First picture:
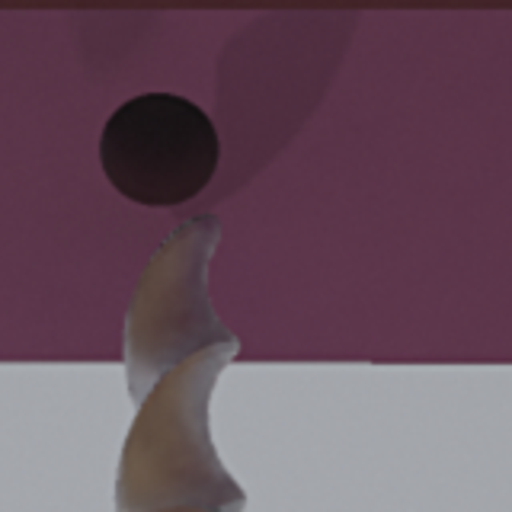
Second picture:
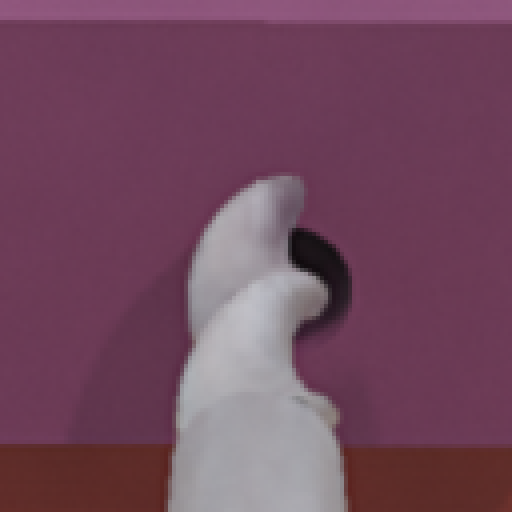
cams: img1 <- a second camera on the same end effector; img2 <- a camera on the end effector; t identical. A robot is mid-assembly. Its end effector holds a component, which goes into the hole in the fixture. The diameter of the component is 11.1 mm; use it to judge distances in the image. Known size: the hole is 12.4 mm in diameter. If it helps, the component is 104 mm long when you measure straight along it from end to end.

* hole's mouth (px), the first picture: (159, 150)
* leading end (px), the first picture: (181, 254)
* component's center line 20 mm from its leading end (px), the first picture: (181, 344)
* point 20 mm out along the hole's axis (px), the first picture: (156, 231)
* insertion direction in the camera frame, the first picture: [0.01, -0.58, 0.81]
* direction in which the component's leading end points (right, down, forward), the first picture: [0.01, -0.58, 0.81]
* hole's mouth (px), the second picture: (284, 291)
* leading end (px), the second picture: (257, 227)
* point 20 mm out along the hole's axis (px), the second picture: (286, 363)
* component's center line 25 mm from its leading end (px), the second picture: (257, 315)
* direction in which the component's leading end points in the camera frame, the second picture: [0.01, -0.36, 0.93]
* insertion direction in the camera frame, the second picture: [0.01, -0.36, 0.93]
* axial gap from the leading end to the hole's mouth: 7.5 mm
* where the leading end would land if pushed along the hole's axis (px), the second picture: (258, 204)
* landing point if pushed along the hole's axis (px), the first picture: (182, 224)
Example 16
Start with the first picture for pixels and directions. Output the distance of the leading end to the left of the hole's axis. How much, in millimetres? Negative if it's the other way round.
-2.5
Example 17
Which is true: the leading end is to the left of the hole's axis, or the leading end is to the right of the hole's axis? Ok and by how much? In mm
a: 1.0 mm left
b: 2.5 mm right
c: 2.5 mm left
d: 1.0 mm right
b
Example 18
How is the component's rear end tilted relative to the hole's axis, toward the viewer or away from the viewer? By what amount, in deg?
0.0°
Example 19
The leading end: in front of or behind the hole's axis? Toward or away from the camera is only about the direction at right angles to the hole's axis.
behind
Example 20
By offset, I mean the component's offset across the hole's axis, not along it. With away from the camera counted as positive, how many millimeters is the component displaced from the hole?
8.1 mm
